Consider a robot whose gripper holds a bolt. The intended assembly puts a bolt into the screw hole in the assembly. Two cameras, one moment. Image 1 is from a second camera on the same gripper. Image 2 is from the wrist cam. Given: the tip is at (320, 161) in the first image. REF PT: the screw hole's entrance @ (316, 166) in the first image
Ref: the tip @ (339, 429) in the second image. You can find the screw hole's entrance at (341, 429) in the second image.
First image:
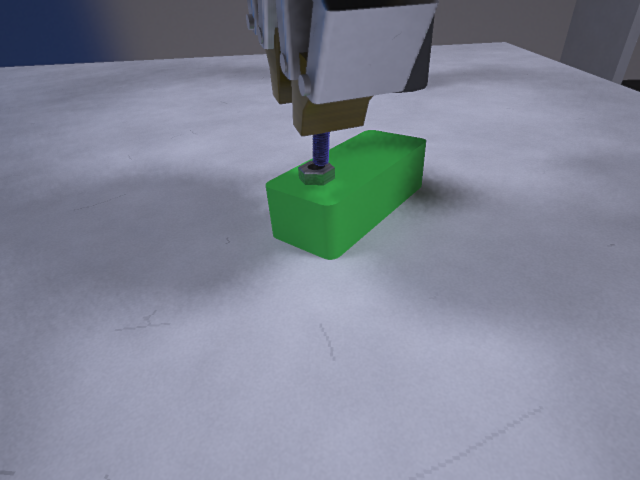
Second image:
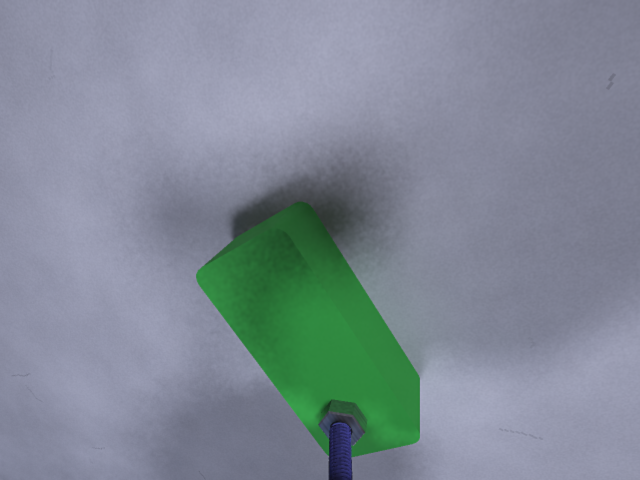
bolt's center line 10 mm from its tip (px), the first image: (321, 136)
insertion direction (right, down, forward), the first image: [0.06, 0.83, 0.56]
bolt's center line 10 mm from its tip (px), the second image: (340, 464)
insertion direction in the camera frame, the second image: [0.24, -0.39, 0.89]
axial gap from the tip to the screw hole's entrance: 1.6 mm
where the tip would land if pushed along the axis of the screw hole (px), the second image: (341, 424)
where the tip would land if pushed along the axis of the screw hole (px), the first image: (320, 165)
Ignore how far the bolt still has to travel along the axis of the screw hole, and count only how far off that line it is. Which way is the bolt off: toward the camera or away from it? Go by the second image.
Toward the camera, 1.8 mm.
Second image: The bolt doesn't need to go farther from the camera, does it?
Yes, it does.
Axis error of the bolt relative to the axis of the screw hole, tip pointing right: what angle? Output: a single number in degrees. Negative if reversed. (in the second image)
-11.2
